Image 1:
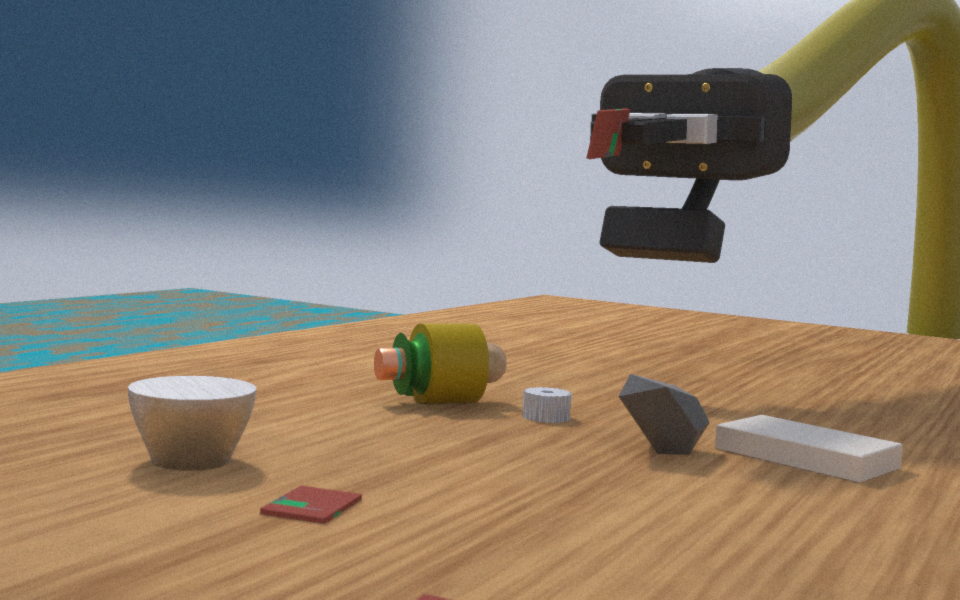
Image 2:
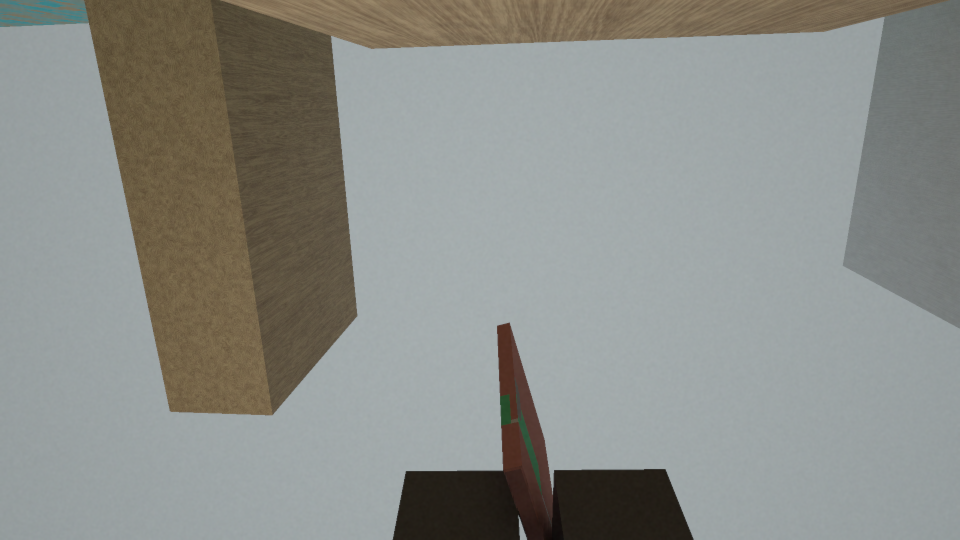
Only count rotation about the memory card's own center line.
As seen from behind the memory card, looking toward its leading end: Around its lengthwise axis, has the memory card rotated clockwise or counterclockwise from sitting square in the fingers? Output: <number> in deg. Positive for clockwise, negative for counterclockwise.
-14

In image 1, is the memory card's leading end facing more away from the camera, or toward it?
Toward

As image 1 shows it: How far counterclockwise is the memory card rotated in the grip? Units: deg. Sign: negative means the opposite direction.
-14
